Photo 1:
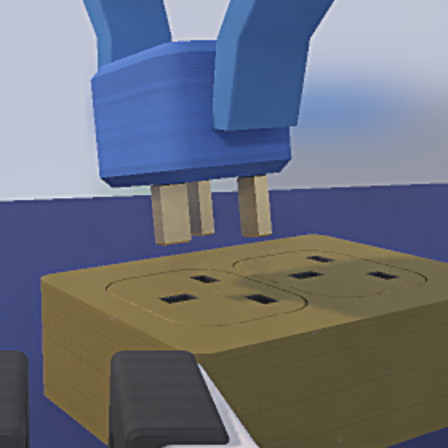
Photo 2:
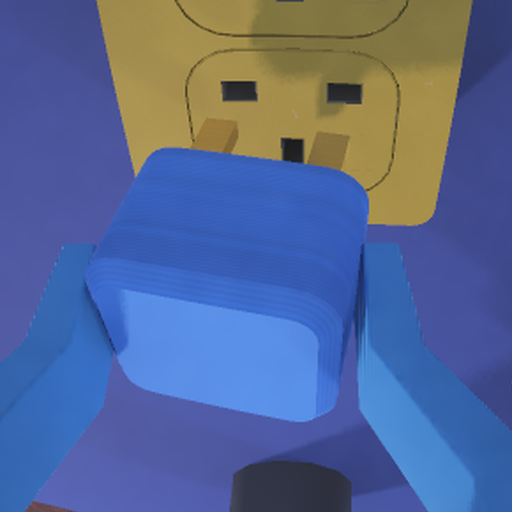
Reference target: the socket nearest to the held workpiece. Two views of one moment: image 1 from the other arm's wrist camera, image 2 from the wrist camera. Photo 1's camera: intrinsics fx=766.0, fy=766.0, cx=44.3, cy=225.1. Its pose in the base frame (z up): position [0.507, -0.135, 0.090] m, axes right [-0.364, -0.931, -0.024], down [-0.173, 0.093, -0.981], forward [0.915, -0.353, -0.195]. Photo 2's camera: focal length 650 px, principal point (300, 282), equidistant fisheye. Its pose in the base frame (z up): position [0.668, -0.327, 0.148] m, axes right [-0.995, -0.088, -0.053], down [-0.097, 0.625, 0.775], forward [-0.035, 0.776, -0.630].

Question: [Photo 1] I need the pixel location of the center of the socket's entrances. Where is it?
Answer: (202, 293)

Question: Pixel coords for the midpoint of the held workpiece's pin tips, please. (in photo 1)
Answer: (197, 239)

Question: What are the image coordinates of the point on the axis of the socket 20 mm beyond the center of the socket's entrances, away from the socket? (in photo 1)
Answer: (203, 216)

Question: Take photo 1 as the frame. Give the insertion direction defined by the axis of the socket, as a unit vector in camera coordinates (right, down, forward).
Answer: [0.02, 0.98, 0.19]

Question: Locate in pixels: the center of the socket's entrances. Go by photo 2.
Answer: (292, 127)

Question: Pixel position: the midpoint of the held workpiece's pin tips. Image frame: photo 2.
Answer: (278, 169)

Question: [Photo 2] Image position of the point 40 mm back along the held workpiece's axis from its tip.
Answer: (221, 327)

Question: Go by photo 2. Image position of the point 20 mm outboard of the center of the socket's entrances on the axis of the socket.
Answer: (286, 189)

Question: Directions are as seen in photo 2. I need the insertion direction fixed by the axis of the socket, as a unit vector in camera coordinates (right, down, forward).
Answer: [0.05, -0.77, 0.63]

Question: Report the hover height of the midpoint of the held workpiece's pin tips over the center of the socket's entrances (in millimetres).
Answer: 13.8 mm

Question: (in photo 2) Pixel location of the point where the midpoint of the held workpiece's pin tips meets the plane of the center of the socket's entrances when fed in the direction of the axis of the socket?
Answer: (283, 128)

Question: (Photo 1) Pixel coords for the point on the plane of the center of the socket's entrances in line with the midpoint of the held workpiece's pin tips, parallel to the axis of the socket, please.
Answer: (197, 292)

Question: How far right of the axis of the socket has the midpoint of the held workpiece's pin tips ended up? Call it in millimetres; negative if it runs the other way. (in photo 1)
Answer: -1.4

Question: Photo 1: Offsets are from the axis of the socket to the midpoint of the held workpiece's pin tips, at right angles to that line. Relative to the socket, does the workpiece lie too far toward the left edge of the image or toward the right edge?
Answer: It lies too far toward the left edge.

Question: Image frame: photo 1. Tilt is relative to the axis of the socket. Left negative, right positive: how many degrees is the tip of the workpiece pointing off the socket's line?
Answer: 6°

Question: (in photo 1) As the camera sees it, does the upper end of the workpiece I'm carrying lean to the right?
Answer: No

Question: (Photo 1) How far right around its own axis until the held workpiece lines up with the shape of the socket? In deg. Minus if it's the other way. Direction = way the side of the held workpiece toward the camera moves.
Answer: 0

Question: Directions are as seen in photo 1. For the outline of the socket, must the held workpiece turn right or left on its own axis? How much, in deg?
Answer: 0°

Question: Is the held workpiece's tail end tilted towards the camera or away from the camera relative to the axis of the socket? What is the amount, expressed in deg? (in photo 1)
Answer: Away, 7°

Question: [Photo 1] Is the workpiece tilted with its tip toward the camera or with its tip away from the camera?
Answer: It's tilted 7° with its tip toward the camera.

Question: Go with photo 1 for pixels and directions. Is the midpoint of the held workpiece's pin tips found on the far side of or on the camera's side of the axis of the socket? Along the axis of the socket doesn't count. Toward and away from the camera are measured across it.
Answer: Far side

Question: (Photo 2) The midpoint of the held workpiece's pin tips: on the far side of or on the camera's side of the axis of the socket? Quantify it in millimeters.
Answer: Far side, 0.4 mm

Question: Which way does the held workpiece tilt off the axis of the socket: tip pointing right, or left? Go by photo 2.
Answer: Right

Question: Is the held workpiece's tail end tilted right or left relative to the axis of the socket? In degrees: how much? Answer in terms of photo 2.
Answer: Left, 9°

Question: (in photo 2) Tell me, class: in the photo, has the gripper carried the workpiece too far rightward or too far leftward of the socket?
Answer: It has carried it too far leftward.

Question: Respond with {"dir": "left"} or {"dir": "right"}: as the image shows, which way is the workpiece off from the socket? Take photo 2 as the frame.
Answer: {"dir": "left"}
